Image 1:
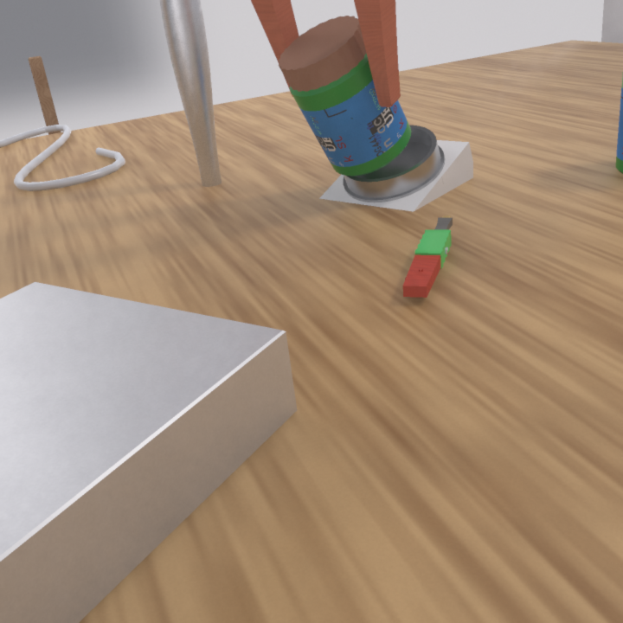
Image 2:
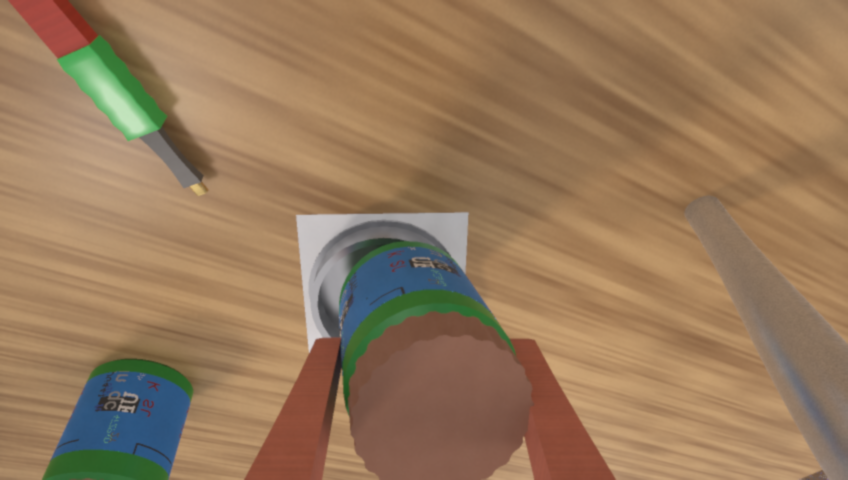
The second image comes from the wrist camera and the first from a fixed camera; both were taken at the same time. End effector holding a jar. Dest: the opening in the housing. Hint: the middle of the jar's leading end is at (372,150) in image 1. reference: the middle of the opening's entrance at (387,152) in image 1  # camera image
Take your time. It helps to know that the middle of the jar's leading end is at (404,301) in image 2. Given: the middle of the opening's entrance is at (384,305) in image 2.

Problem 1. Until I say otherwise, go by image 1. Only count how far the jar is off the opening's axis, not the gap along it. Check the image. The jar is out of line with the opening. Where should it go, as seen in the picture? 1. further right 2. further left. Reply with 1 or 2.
1
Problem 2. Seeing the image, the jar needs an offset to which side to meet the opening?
The right
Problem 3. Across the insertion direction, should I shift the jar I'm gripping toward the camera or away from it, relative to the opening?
I should shift it toward the camera.
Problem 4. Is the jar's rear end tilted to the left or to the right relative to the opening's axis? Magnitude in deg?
Left, 8.3 degrees
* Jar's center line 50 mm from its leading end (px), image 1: (332,70)
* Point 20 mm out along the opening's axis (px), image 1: (378,119)
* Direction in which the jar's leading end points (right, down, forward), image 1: [0.45, 0.65, 0.61]
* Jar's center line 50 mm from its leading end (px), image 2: (431,381)
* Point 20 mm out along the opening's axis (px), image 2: (384,337)
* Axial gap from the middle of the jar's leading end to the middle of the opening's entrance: 3 mm
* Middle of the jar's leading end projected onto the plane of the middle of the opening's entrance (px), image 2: (404,296)
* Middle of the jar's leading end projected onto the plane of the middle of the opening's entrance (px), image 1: (374,155)
